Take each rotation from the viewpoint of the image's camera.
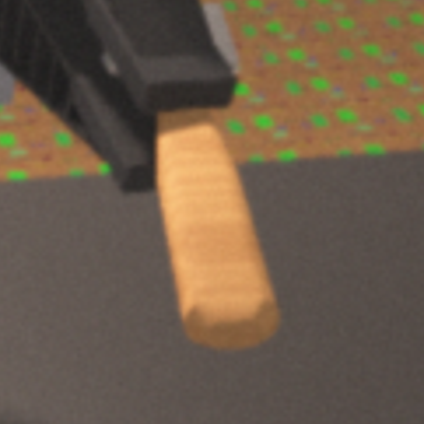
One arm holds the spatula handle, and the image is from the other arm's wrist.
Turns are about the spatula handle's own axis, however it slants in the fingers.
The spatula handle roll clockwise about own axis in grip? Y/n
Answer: no

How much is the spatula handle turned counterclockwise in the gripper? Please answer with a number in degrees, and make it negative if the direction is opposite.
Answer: 11.5
